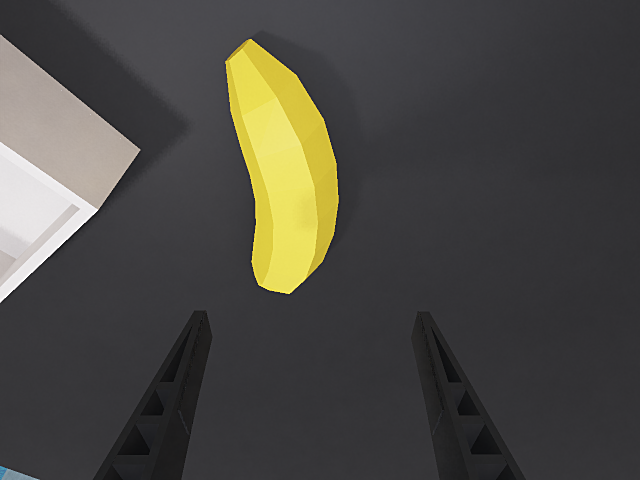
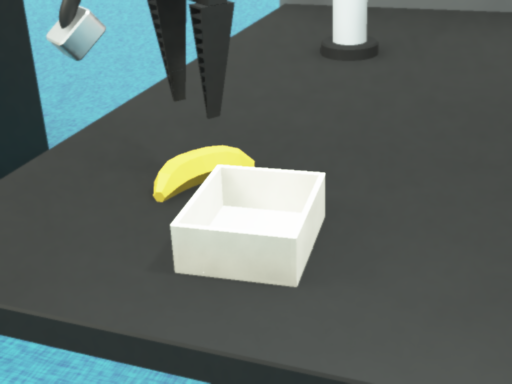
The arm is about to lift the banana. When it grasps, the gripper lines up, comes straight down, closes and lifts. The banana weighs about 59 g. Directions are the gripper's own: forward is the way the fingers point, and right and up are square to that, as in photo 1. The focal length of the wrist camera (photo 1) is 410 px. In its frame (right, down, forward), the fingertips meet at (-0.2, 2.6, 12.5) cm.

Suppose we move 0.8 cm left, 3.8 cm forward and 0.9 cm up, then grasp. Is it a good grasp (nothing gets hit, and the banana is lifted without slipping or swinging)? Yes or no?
No

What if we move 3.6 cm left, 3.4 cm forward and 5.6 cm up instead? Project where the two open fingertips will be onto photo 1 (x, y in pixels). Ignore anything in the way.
(74, 97) and (297, 100)

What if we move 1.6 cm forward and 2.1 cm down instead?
(227, 325) and (396, 326)

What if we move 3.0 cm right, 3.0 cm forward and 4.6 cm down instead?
(309, 337) and (452, 337)

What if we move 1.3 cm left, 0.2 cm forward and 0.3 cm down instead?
(169, 324) and (368, 325)
